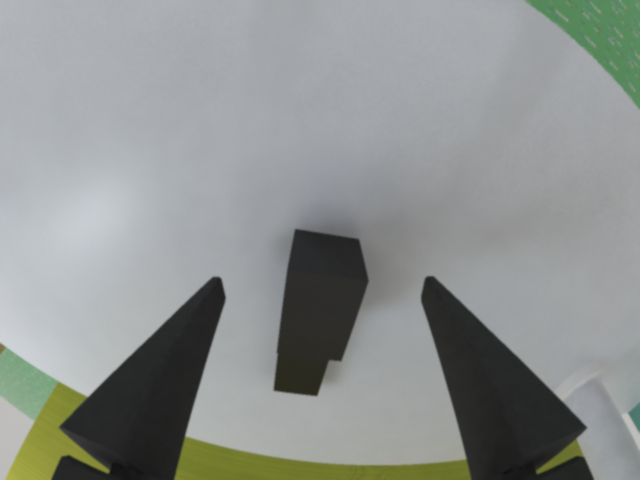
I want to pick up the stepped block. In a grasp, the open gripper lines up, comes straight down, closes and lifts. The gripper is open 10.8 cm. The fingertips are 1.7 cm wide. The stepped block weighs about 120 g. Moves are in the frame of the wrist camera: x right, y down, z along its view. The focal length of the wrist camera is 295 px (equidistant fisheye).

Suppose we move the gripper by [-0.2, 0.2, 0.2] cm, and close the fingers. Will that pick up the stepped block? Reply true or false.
true

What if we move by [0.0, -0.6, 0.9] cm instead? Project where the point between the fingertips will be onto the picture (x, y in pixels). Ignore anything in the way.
[323, 275]

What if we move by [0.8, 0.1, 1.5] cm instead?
[337, 287]

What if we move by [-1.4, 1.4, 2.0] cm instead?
[298, 306]

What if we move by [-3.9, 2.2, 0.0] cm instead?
[250, 327]

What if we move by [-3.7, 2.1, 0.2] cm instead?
[255, 325]
